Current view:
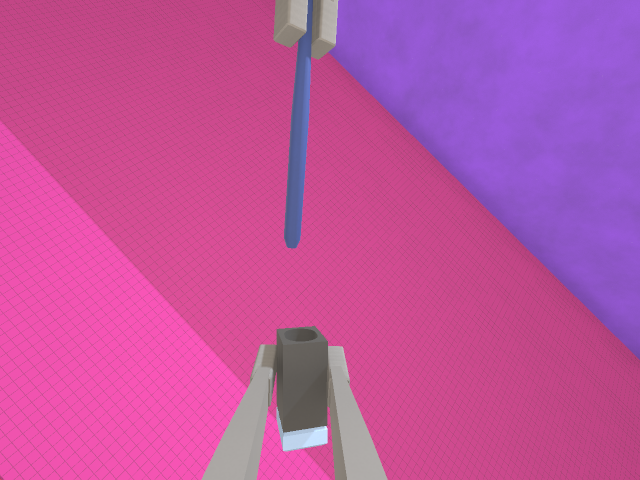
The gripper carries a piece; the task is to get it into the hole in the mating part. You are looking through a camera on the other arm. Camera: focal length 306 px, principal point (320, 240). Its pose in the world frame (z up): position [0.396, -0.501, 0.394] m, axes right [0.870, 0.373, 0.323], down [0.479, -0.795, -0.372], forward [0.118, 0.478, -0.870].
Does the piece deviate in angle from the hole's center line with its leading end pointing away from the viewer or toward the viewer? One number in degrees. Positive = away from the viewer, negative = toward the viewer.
8
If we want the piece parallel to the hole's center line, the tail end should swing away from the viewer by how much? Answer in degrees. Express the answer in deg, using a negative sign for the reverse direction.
8
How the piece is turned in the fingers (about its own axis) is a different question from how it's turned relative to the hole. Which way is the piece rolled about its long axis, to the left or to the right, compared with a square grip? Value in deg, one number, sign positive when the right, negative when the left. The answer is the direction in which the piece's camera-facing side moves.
-17
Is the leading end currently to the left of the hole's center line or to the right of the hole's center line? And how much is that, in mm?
left, 4.2 mm
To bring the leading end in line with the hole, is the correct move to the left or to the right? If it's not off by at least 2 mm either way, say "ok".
right
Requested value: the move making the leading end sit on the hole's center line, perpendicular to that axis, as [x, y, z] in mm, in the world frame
[3.7, 2.2, 0.0]
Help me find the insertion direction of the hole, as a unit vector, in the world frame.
[0.48, -0.79, -0.38]
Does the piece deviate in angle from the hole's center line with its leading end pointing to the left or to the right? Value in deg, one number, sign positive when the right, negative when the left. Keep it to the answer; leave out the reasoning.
-4
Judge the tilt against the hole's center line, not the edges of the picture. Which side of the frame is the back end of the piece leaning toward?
Right
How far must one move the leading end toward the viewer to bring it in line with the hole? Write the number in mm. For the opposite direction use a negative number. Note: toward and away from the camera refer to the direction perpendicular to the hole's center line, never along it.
-1.1
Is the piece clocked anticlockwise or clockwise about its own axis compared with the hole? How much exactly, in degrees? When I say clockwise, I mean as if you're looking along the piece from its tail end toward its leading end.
anticlockwise, 1°
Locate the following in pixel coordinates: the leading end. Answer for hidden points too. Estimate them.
(291, 247)
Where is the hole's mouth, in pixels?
(300, 334)
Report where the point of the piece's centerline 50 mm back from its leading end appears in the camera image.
(299, 130)
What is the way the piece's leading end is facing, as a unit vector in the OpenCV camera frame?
[-0.08, 0.99, 0.15]
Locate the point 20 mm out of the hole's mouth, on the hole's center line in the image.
(300, 290)
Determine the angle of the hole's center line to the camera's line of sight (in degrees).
72°
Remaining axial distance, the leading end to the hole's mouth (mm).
39.5 mm
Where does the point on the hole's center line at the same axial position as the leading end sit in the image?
(300, 246)
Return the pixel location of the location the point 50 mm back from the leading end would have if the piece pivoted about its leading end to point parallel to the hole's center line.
(291, 133)
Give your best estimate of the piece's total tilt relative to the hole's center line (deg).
9°
